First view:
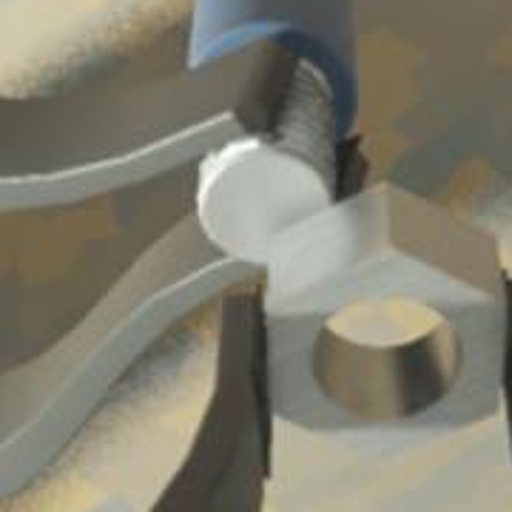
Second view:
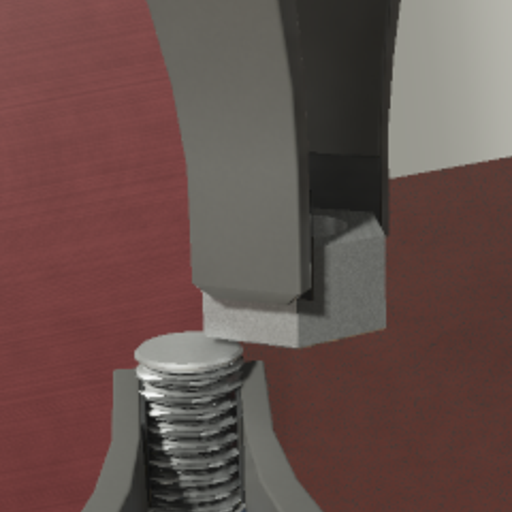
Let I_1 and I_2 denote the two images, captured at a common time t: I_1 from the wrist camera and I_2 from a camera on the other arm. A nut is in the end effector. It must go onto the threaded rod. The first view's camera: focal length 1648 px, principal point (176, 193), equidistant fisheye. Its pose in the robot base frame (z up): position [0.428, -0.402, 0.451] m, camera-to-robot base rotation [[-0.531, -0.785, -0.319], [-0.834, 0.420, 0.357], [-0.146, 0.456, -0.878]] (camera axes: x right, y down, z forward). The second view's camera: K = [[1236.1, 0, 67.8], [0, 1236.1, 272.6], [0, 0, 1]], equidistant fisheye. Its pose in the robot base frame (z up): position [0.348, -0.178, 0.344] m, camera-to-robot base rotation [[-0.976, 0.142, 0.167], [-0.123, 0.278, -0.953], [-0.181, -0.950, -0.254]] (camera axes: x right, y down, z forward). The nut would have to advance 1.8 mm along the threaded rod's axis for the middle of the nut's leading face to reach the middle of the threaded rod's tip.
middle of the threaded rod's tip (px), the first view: (266, 209)
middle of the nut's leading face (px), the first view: (382, 289)
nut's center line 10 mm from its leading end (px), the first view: (385, 340)
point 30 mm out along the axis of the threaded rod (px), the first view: (258, 374)
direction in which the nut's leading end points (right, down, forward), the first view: [0.07, -0.52, 0.85]
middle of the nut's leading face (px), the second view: (292, 318)
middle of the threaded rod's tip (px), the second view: (188, 347)
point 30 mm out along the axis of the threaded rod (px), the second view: (178, 137)
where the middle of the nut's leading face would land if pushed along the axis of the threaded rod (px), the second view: (293, 329)
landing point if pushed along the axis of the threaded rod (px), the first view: (382, 280)
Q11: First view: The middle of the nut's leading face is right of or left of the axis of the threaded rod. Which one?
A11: right
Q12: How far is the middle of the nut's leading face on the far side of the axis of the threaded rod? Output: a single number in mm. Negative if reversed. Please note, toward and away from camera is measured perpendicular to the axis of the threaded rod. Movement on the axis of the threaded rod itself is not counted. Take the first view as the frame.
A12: +10
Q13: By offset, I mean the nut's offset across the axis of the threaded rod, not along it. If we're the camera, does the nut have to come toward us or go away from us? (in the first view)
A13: toward us
